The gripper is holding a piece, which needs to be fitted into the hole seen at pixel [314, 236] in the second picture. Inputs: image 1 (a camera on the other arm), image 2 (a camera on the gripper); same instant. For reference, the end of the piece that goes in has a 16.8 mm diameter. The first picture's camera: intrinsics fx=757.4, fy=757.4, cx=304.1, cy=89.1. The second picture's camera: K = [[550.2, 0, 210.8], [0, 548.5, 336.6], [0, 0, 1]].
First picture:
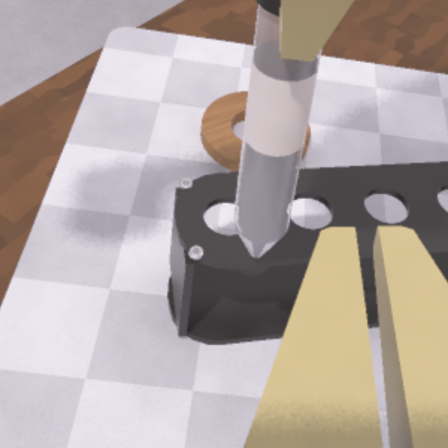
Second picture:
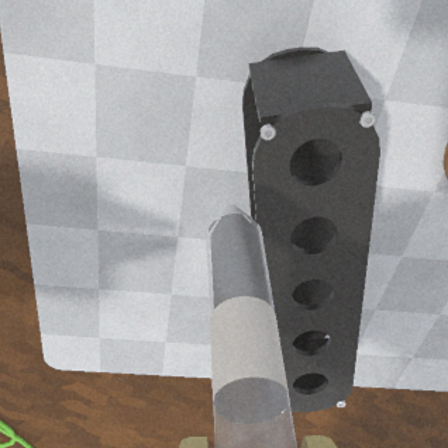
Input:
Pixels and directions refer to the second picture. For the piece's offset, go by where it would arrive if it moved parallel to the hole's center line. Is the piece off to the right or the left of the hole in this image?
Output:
The left
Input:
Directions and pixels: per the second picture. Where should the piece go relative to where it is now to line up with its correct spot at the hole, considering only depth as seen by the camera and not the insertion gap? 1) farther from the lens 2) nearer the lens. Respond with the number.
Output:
1
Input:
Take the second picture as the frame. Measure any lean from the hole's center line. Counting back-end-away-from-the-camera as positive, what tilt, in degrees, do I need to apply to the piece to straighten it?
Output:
1.7 degrees
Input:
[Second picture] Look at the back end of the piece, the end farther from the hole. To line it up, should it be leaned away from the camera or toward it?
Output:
Away
